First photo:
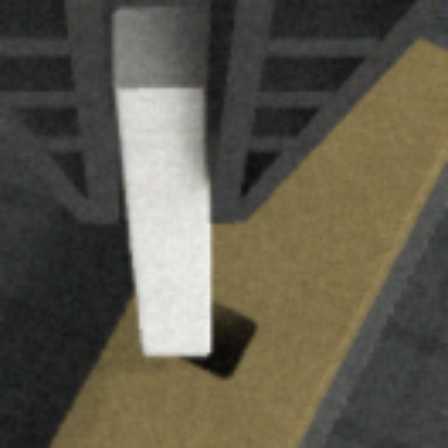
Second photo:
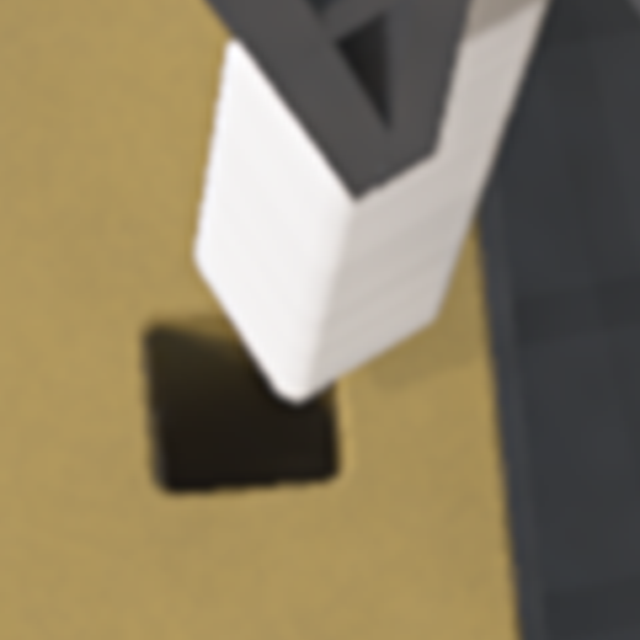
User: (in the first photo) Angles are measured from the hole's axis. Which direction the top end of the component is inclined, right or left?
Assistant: It is inclined to the left.
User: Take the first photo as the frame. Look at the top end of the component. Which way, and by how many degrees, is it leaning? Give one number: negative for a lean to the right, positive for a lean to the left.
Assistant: +3°
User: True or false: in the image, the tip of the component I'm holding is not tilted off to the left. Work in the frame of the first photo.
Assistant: True
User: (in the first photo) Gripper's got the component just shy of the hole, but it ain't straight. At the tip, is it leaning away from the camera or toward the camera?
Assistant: Toward
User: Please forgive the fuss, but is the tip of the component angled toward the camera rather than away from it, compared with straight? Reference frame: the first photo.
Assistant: Yes
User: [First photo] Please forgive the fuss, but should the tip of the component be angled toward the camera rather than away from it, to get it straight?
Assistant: No
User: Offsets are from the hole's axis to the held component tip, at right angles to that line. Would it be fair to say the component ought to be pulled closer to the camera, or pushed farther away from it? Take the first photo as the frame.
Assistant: pushed
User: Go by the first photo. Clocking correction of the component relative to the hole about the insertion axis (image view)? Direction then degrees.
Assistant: CW 28 deg
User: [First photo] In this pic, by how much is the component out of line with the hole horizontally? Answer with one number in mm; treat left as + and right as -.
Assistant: +5 mm
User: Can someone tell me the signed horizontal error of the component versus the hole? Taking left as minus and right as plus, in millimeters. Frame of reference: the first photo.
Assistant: -5 mm
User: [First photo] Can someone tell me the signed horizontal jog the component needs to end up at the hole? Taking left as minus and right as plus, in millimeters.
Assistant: +5 mm
